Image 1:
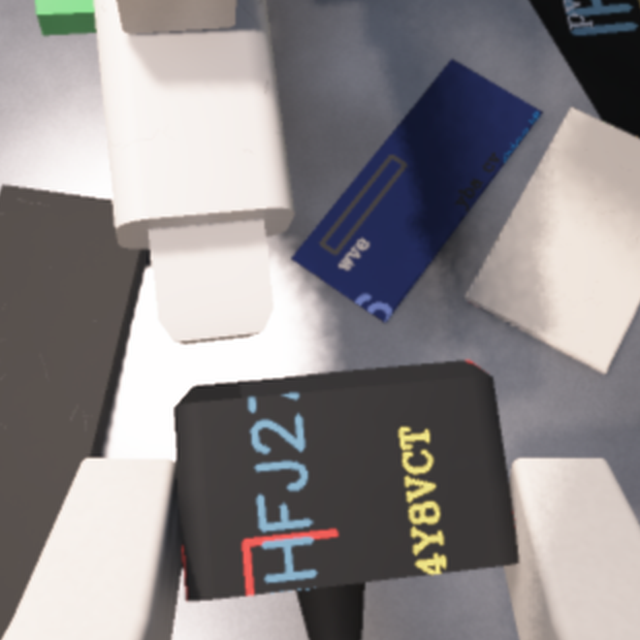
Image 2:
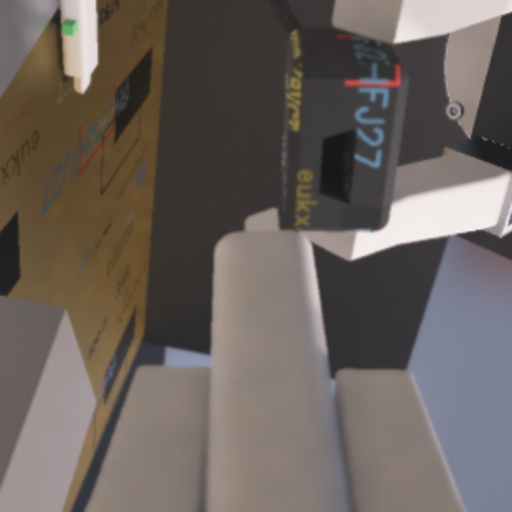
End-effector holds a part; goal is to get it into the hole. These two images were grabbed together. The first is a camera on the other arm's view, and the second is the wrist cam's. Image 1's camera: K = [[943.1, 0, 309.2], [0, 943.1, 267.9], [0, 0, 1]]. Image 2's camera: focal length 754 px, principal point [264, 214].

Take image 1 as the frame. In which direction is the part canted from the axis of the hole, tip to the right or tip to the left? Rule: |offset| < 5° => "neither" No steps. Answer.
neither
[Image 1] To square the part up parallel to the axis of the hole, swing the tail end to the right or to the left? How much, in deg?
right, 1.8°
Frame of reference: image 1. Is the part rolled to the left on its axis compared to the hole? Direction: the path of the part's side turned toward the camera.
no
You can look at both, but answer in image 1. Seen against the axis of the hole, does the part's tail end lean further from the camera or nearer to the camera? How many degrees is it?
nearer, 1.9°
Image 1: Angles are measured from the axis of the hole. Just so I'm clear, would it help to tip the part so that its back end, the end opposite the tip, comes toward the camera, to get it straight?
No
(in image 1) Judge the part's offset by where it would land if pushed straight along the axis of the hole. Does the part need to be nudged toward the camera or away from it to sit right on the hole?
Toward it
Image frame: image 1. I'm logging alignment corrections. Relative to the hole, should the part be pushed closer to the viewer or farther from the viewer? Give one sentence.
It should be pushed closer to the viewer.
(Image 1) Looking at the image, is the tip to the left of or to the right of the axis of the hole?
left
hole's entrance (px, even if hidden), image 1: [309, 384]
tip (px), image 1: [218, 339]
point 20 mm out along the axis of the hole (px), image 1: [290, 199]
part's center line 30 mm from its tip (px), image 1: [190, 97]
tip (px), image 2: [261, 236]
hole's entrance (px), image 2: [337, 166]
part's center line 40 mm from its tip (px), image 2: [272, 438]
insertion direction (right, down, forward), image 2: [0.00, -0.53, 0.85]
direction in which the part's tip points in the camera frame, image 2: [-0.03, -0.56, 0.83]
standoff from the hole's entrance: 8 mm
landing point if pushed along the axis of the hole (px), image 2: [261, 211]
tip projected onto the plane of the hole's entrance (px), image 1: [223, 405]
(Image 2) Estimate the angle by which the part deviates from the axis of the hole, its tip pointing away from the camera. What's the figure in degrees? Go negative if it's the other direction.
-2.2
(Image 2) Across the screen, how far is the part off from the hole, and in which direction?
13 mm to the left
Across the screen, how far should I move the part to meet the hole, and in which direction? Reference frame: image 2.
13 mm to the right
